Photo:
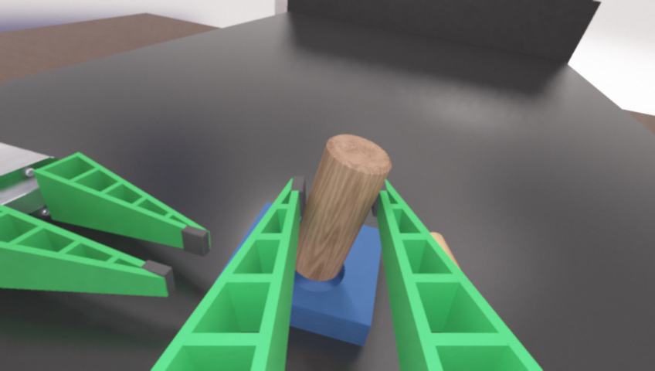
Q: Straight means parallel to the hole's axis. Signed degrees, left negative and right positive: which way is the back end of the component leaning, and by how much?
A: +11°

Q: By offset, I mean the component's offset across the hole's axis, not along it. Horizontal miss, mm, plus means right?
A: -2 mm

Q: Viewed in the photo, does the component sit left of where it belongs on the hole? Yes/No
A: Yes

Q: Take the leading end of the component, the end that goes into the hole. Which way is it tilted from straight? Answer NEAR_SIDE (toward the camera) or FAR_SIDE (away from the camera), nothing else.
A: NEAR_SIDE

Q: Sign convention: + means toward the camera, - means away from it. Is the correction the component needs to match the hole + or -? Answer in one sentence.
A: The correction is -.

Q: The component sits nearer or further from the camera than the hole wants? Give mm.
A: Nearer, 3 mm.

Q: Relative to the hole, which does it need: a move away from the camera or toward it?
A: away
